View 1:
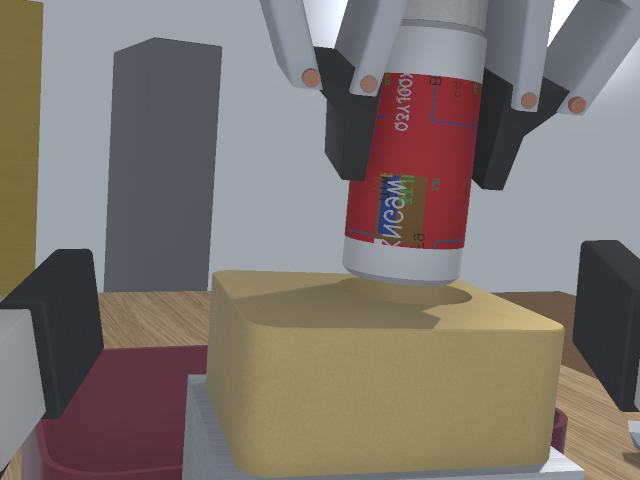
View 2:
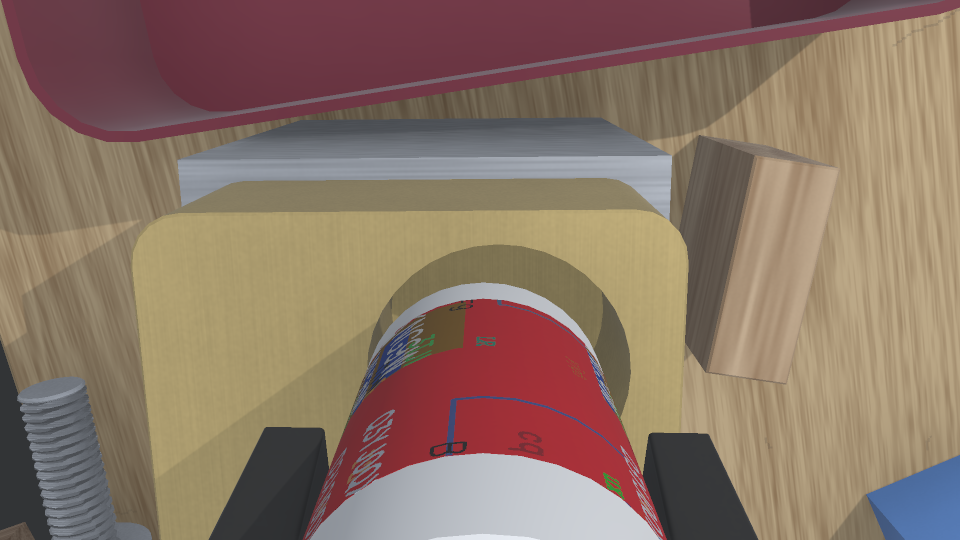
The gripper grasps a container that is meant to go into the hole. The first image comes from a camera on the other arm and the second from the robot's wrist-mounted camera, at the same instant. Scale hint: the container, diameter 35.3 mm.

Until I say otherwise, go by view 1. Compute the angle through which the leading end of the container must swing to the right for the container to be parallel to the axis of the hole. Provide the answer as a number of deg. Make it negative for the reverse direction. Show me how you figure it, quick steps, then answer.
Leading end at (400, 275)
50 mm back along its center line: (417, 105)
If it were straight, that would be at (416, 105)
The difference has a component of 1.4 px to the right
At about 3.47 px/mm, that's 1.4 / 3.47 = 0.4 mm
Its rear end leans asin(0.4 / 50) = 0° that way
Final answer: 0
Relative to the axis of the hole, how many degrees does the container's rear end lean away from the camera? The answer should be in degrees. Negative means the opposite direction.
0
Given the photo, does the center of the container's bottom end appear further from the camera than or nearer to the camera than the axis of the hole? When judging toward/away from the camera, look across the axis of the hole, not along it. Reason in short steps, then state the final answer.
View 1: leading end at (400, 275), hole at (403, 289)
View 2: leading end at (484, 393), hole at (498, 373)
Let g be the gap along the axis, d the offset away from view 1's camera, and s the offset to the right in view 1
s ≈ -1.5 mm
In view 1 it looks 4.2 mm out along the axis: 0.98 g + 0.18 d = 4.2
In view 2 it looks 2.9 mm out along the axis: 0.35 g - 0.86 d + 0.38 s = 2.9
Solving: g = 4.7 mm, d = -2.1 mm
Final answer: nearer
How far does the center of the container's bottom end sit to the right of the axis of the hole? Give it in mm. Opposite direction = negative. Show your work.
Leading end at (400, 275), hole at (403, 289)
Gap along the axis ≈ 4.6 mm
Pushed straight in, it lands at (398, 290)
Its miss has a component of 5.0 px to the left
Scale that way ≈ 3.35 px/mm
Offset = 5.0 / 3.35 = 1.5 mm
Final answer: -1.5
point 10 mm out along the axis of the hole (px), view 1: (407, 257)
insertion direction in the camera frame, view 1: [-0.08, 0.99, 0.13]
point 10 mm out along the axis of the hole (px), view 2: (499, 397)
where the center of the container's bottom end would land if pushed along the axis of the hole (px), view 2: (484, 382)
